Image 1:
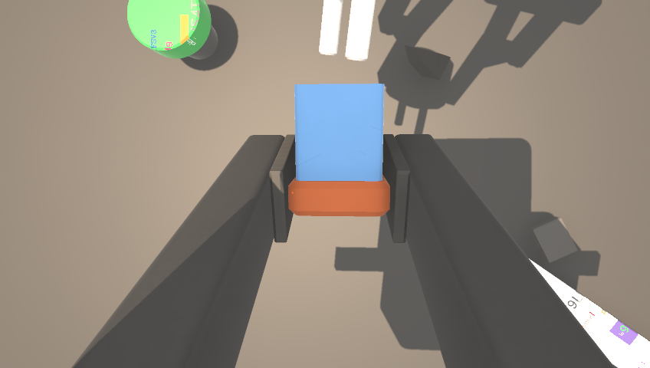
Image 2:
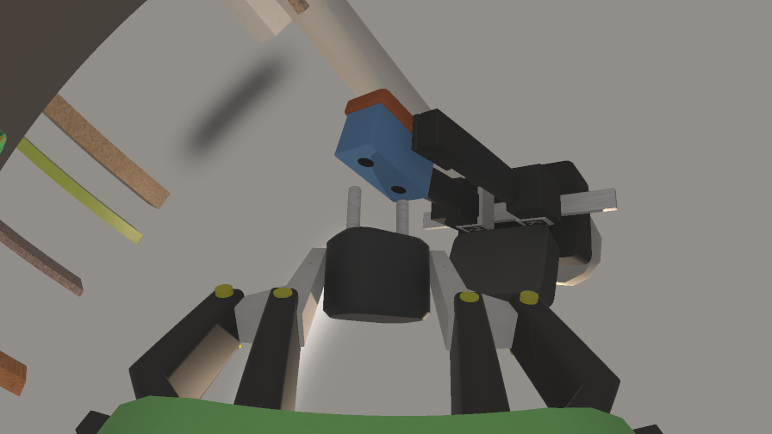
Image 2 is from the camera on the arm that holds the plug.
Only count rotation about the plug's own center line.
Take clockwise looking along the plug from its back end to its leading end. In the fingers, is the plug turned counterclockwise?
no

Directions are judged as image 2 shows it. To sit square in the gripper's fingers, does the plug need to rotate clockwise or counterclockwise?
counterclockwise

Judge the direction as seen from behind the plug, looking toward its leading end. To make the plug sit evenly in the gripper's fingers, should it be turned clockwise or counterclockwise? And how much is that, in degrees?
counterclockwise, 31°
